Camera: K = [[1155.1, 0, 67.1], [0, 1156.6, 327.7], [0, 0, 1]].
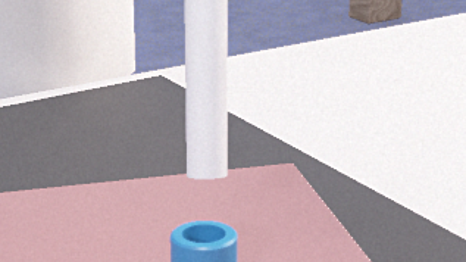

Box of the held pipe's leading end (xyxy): [186, 172, 227, 178]
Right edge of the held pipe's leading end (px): (227,175)
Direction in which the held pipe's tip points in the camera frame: [0.04, 0.96, 0.27]
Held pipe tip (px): (206,175)
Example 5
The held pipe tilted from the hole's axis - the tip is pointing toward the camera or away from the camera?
Toward
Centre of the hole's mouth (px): (203,233)
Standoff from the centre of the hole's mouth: 8.7 mm
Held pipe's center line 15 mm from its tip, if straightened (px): (207,87)
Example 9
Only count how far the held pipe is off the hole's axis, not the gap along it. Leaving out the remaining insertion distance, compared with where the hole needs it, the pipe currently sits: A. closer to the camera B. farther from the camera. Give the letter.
B
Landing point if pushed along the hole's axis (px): (206,223)
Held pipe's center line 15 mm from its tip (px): (206,82)
